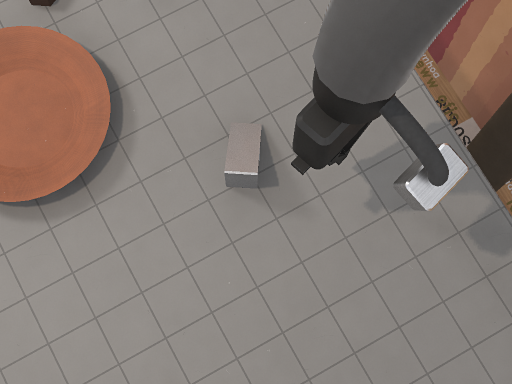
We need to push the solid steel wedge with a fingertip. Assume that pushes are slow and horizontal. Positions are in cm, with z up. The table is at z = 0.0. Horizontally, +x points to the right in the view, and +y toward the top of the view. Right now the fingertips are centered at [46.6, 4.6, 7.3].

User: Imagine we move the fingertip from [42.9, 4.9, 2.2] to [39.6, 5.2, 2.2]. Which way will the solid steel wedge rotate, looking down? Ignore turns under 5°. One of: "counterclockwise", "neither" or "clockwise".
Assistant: clockwise
